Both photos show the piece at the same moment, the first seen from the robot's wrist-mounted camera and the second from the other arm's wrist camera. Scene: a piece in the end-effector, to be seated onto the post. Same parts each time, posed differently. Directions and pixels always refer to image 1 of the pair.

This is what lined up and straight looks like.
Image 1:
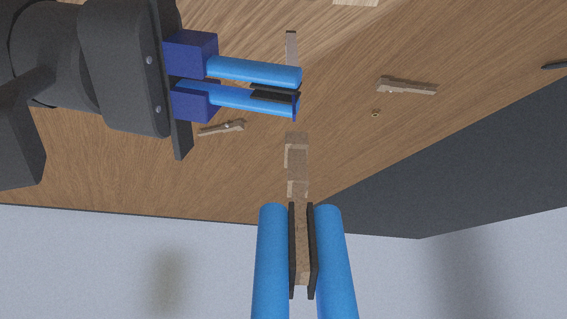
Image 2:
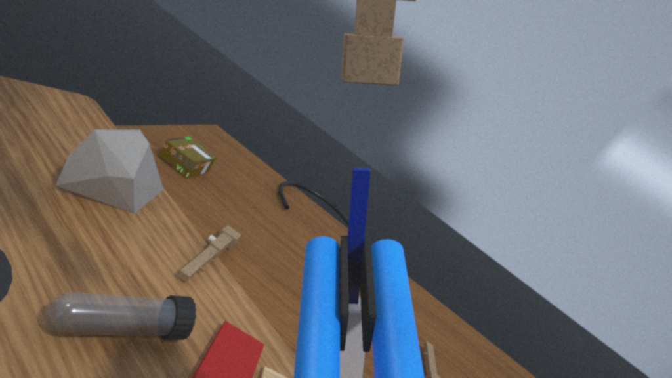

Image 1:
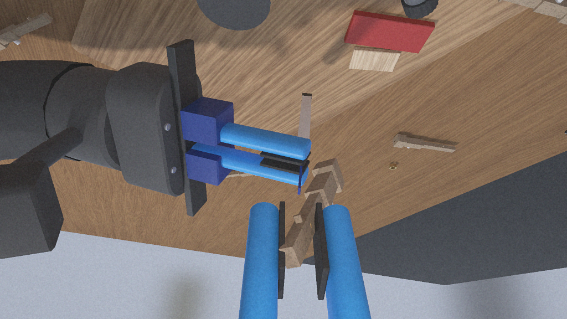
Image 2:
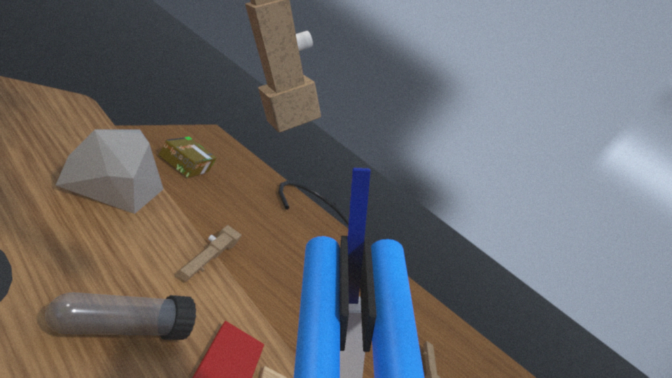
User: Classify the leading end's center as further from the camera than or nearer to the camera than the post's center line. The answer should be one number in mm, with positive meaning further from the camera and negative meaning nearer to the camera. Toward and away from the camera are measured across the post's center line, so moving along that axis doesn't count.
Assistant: -20
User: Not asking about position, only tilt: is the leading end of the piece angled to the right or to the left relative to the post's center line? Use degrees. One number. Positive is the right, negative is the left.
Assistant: +11.5
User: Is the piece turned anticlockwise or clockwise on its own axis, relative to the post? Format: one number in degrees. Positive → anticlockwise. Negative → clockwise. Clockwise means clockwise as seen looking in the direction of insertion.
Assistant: +26.5
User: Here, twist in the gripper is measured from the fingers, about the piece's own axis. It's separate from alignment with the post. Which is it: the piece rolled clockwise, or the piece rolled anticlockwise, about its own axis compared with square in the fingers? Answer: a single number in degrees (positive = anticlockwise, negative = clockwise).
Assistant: +23.8
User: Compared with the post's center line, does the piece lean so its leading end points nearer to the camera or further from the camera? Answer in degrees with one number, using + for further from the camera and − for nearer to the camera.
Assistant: +13.0
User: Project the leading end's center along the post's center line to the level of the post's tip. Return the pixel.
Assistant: (330, 163)

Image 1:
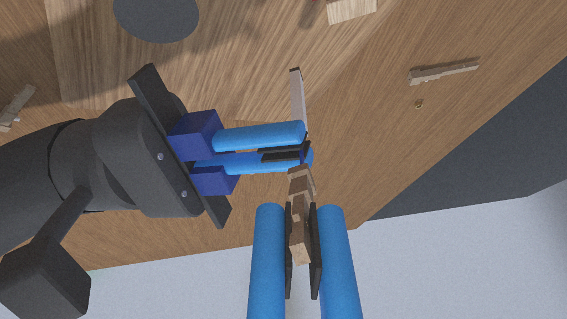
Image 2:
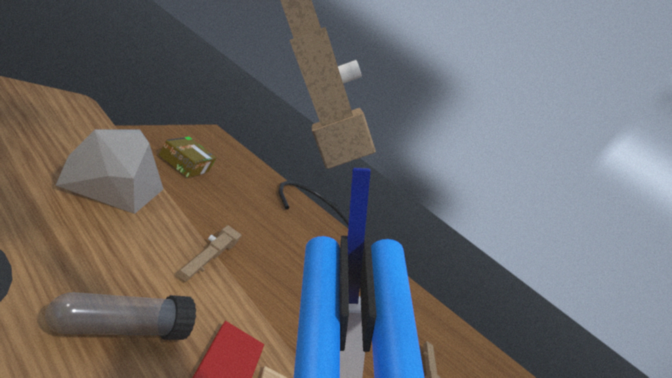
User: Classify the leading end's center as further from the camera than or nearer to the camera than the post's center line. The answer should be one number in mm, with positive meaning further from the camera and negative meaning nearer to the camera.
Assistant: -4
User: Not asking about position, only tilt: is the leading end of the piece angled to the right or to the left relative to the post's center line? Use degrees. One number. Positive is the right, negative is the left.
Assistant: +1.5
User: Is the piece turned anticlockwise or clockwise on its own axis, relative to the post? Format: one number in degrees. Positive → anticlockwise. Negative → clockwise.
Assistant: +3.0
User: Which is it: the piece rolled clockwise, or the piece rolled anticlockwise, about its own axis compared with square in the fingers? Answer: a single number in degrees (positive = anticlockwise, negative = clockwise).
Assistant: +21.7
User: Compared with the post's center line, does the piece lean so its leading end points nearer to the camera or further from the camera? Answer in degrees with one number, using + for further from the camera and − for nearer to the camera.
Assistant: +22.2
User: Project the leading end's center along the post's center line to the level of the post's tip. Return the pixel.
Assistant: (301, 173)

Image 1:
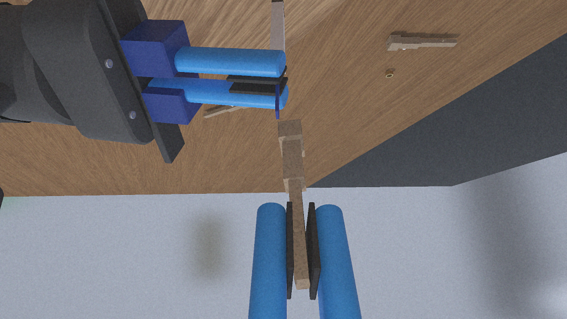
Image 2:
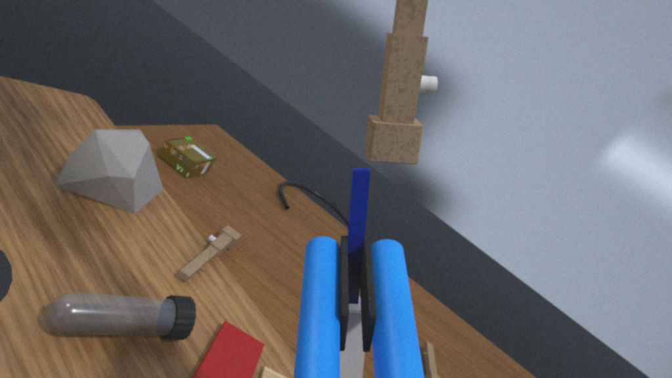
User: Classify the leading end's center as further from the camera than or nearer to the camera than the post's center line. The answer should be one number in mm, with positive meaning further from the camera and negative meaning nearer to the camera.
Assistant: +9
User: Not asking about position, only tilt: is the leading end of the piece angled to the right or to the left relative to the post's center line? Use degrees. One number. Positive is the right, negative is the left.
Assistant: -1.6
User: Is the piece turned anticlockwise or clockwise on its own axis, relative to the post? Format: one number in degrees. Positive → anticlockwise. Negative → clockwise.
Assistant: +3.1
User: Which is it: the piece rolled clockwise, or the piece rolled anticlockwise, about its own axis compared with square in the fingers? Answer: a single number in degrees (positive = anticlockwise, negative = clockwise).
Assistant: +10.3
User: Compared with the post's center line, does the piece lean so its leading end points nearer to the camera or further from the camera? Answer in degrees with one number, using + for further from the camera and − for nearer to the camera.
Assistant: -1.7
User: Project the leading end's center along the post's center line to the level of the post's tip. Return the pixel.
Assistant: (290, 129)

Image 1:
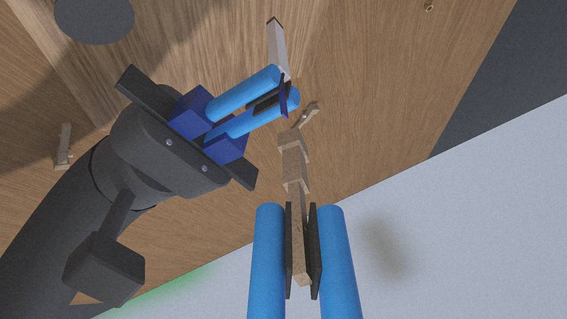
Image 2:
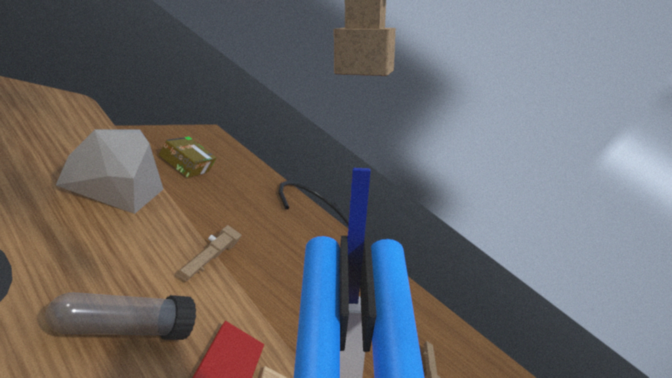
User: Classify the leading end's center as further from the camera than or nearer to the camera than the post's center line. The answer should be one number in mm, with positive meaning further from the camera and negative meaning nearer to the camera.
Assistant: -3
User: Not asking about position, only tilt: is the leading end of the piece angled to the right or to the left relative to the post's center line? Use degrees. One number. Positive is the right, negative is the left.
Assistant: +1.8
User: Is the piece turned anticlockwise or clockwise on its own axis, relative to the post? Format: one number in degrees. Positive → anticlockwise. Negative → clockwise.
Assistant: -16.3
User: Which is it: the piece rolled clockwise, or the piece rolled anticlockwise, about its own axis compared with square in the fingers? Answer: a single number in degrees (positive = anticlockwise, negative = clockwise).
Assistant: +24.8
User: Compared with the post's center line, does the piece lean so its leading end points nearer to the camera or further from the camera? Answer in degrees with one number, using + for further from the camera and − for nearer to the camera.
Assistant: +2.9
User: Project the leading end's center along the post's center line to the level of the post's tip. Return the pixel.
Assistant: (289, 111)

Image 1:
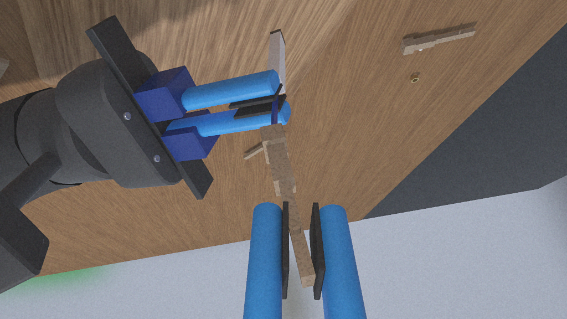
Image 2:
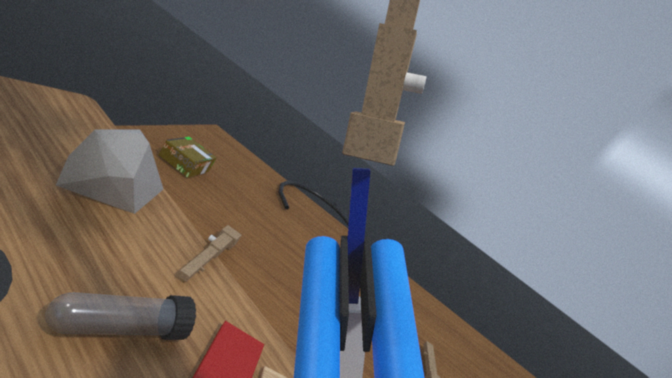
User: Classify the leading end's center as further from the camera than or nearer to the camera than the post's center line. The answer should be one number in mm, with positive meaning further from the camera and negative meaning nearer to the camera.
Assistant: +2
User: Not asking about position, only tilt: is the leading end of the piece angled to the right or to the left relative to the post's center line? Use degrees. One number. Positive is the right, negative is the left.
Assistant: -10.6
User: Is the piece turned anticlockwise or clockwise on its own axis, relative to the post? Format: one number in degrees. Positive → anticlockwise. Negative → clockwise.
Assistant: -12.0
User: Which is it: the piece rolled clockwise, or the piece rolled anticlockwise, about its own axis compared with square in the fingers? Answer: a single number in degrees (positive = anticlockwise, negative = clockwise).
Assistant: +8.9
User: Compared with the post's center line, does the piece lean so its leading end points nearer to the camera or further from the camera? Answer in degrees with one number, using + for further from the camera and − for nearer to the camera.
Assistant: -4.8
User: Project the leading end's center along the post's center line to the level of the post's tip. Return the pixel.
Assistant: (272, 131)
